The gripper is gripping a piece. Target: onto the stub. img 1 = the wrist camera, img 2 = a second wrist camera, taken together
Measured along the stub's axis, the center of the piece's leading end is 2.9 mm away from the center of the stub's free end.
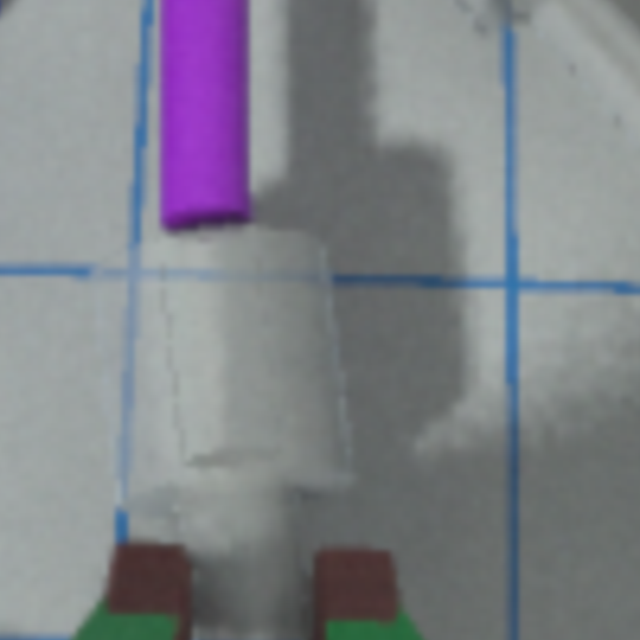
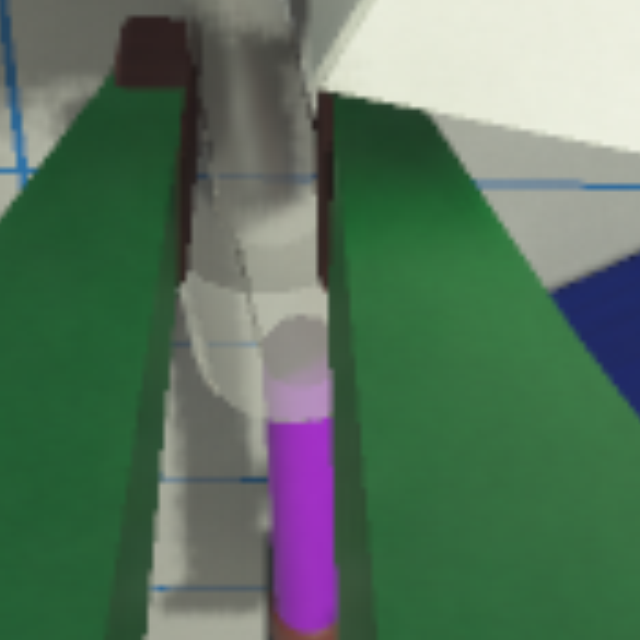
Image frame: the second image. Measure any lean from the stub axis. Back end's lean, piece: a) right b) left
b

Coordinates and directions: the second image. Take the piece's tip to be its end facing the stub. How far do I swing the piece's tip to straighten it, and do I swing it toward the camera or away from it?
6°, away from the camera

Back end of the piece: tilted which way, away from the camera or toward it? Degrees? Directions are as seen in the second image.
Away from the camera, 6°
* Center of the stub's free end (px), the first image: (206, 224)
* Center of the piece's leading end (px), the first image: (208, 259)
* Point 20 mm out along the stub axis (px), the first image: (208, 469)
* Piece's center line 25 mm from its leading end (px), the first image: (245, 575)
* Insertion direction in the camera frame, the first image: [-0.02, -0.95, 0.30]
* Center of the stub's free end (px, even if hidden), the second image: (301, 351)
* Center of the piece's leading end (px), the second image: (299, 333)
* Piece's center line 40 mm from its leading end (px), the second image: (238, 24)
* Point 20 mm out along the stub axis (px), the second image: (298, 233)
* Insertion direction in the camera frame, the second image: [0.02, 0.63, 0.77]
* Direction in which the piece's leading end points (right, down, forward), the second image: [0.12, 0.71, 0.69]
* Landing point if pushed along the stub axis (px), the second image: (300, 349)
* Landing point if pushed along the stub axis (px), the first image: (208, 225)
